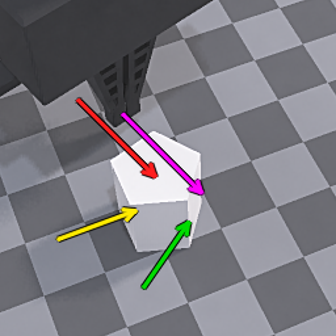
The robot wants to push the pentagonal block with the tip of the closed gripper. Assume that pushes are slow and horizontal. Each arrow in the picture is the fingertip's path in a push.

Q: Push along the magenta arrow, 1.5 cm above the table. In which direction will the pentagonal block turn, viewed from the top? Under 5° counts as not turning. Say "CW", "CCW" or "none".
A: CW
